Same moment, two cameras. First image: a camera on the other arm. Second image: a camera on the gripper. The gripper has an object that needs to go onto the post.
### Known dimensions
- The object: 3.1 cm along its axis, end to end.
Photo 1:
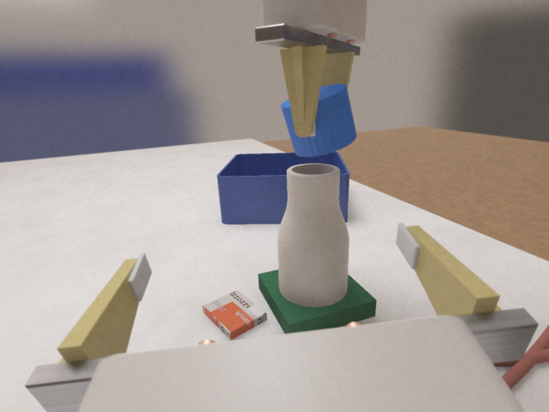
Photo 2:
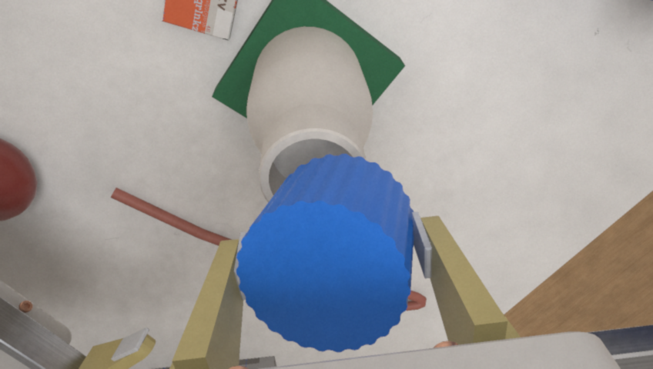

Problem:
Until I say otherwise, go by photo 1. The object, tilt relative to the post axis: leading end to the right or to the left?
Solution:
right

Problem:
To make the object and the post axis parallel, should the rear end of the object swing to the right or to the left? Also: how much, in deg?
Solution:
right, 15°

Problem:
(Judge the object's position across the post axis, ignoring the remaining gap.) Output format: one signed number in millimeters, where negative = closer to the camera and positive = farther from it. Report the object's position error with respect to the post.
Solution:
4.9

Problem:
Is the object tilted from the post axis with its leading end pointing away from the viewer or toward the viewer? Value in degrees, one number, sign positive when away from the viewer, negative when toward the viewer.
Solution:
9

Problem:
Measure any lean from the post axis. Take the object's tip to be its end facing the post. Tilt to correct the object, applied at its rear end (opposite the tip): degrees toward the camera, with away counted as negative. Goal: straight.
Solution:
-9°

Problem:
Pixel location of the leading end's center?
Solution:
(325, 143)

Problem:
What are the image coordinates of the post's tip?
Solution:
(313, 169)

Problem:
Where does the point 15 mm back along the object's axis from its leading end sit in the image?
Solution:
(319, 120)

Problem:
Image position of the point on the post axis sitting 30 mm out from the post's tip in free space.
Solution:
(313, 120)

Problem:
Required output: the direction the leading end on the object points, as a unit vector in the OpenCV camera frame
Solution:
[0.31, 0.84, 0.45]

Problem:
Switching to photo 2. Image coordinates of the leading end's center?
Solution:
(343, 220)

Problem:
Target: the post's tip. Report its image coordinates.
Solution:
(314, 179)

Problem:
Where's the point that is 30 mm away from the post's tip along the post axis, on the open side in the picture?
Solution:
(318, 241)

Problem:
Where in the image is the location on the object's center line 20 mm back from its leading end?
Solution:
(329, 256)

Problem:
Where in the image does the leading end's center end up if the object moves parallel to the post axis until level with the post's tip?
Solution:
(339, 191)

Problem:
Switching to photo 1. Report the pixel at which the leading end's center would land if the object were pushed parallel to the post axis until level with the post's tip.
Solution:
(324, 167)

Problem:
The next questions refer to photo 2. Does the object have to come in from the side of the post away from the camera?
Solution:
Yes

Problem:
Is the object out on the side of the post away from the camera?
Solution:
Yes

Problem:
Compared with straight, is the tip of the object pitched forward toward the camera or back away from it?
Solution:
The tip is pitched back away from the camera.

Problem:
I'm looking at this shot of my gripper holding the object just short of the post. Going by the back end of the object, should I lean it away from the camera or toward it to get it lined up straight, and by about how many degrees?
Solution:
Away from the camera, 11°
